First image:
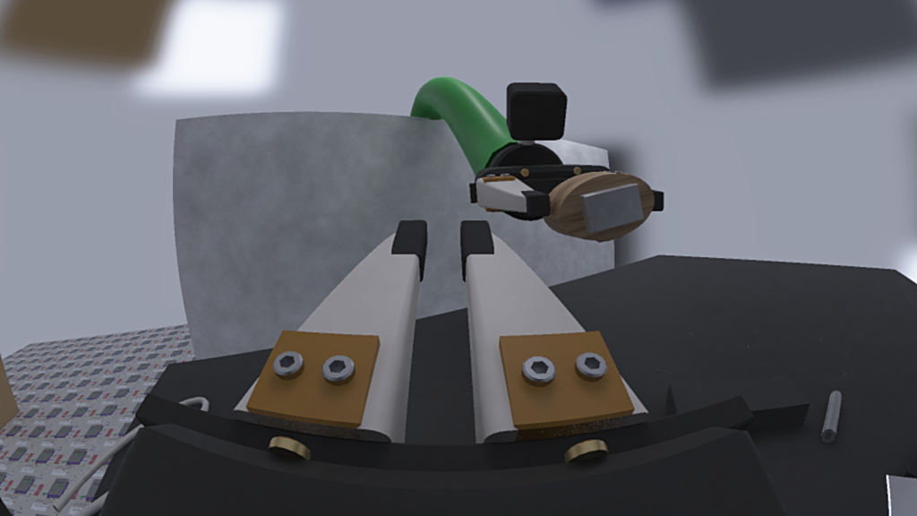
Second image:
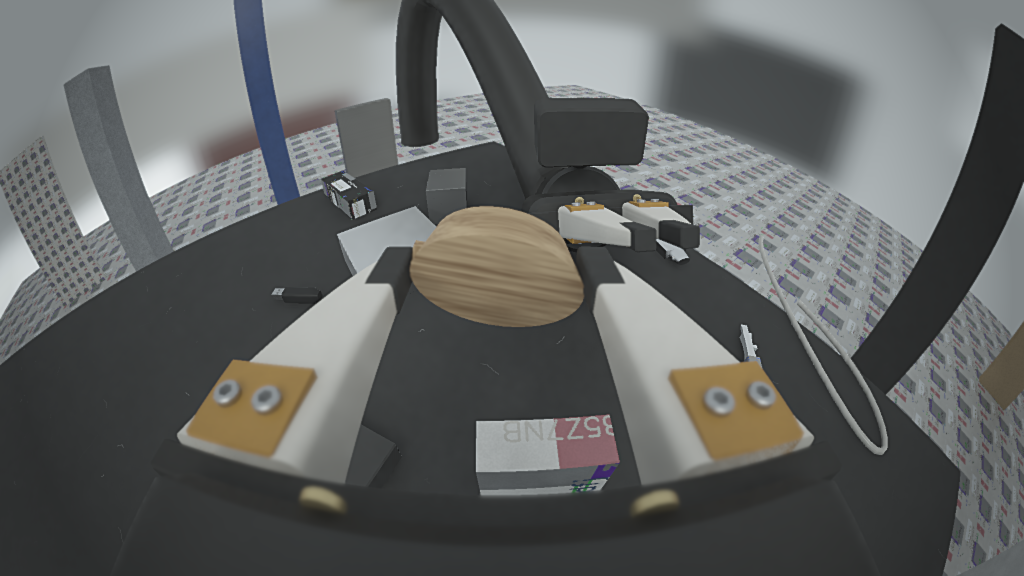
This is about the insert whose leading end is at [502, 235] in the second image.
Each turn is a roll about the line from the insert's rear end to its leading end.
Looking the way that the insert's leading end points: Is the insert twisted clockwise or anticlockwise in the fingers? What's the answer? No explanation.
clockwise

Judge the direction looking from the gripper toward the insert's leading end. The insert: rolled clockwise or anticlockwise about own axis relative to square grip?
clockwise

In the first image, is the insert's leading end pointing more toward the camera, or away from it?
toward

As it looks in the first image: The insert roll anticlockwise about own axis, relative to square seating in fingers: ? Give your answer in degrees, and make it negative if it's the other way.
11

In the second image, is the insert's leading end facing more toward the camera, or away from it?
away

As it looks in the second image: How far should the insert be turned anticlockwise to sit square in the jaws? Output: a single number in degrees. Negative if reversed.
11
